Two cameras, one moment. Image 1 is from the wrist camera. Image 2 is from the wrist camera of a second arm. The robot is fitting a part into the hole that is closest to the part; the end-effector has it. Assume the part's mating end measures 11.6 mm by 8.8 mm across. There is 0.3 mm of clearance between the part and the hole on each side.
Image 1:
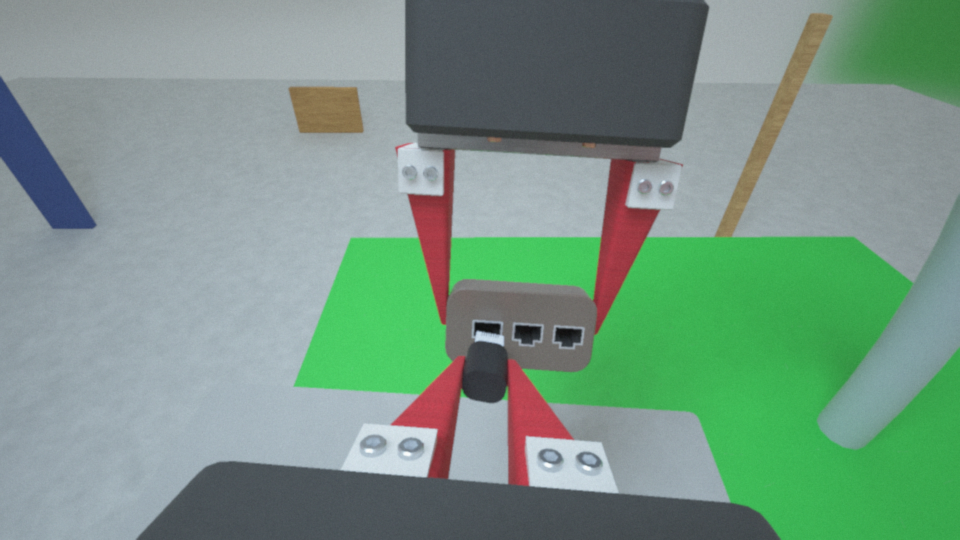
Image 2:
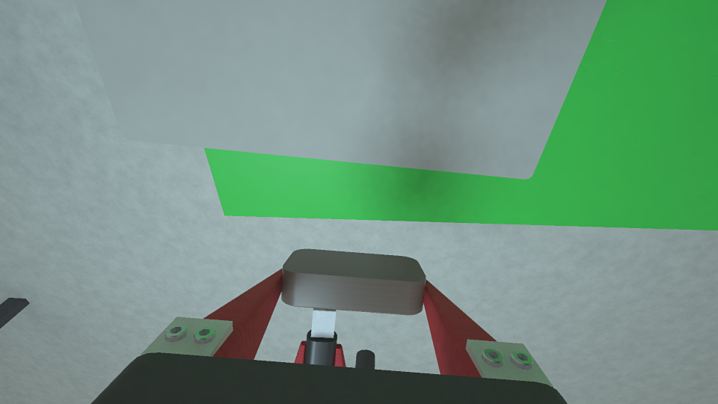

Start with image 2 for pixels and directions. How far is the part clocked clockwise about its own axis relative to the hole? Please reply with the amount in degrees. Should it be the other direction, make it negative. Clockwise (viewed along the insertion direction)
6
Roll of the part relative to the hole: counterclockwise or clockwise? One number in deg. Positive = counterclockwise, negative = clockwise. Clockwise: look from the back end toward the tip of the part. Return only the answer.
-6
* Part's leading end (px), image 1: (488,340)
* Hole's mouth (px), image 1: (487,329)
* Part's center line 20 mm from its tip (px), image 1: (486,360)
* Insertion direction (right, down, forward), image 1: [0.03, -0.23, 0.97]
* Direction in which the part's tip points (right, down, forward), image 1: [0.06, -0.22, 0.97]
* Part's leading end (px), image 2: (324,307)
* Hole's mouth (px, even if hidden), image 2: (323,291)
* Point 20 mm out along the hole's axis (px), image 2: (321,328)
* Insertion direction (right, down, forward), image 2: [0.08, -0.99, -0.14]
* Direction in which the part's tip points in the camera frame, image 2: [0.10, -0.99, -0.14]
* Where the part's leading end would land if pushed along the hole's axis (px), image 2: (325,290)
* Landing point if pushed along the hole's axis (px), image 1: (489,332)
